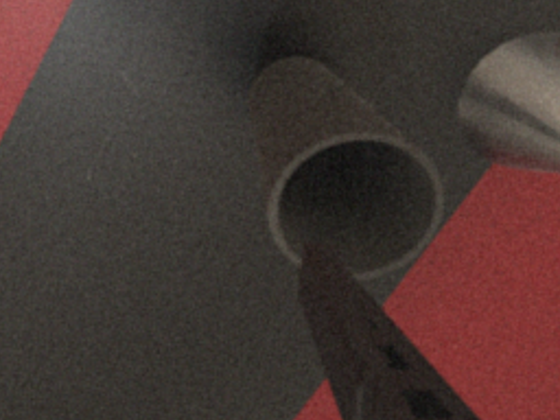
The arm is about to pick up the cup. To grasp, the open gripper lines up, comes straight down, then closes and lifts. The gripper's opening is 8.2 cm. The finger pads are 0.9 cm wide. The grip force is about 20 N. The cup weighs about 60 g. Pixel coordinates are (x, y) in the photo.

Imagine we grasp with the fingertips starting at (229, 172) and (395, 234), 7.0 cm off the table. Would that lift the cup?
Yes
